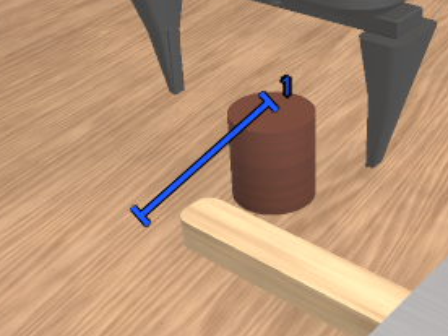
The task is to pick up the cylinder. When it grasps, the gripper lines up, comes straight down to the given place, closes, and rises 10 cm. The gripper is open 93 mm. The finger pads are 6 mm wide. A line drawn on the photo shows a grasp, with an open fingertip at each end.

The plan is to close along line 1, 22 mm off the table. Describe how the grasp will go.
A finger catches its edge, and pushes it aside.
